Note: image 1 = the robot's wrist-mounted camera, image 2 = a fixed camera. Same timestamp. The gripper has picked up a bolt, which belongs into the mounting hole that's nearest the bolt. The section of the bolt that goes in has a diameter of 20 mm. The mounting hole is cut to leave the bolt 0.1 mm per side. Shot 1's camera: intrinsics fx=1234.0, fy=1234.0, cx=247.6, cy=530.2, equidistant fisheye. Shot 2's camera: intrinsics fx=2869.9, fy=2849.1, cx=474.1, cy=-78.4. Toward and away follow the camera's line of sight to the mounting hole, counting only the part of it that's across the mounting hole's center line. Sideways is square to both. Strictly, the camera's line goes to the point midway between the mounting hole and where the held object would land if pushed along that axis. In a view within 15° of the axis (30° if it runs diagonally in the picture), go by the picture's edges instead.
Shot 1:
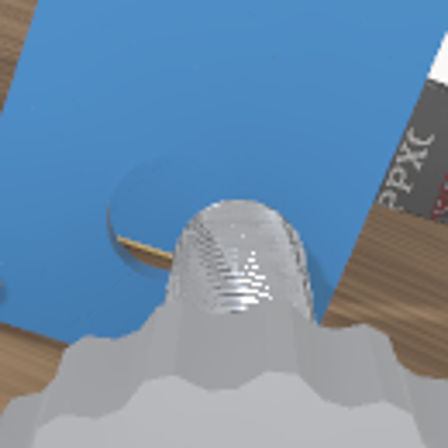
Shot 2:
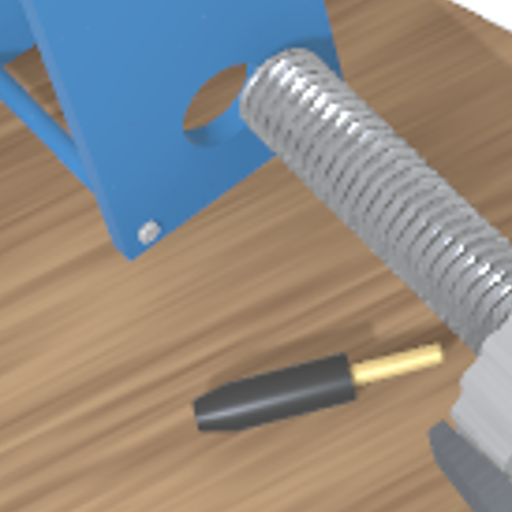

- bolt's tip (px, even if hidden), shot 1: [238, 259]
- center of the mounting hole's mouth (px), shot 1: [173, 220]
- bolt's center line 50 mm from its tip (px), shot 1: [238, 390]
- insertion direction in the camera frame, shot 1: [-0.03, -0.51, 0.86]
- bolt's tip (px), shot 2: [277, 86]
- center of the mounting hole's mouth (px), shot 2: [224, 105]
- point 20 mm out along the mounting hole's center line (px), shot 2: [285, 163]
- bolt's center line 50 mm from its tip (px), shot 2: [430, 236]
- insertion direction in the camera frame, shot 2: [-0.64, -0.53, 0.56]
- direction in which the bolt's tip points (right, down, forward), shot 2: [-0.62, -0.54, 0.57]
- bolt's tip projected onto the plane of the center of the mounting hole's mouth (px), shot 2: [270, 79]
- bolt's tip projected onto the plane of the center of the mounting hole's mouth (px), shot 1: [238, 254]
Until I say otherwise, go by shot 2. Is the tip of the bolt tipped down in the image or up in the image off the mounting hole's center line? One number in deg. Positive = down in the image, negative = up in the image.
-1
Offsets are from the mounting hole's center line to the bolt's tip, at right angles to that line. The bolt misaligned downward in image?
No
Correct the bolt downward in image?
Yes
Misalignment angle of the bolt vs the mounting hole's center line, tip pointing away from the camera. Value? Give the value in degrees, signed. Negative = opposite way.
1
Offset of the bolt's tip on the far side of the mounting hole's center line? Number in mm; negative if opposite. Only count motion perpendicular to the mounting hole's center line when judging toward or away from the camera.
5
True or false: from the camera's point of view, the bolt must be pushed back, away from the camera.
False
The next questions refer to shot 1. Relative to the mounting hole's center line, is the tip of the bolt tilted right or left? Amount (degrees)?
right, 1°
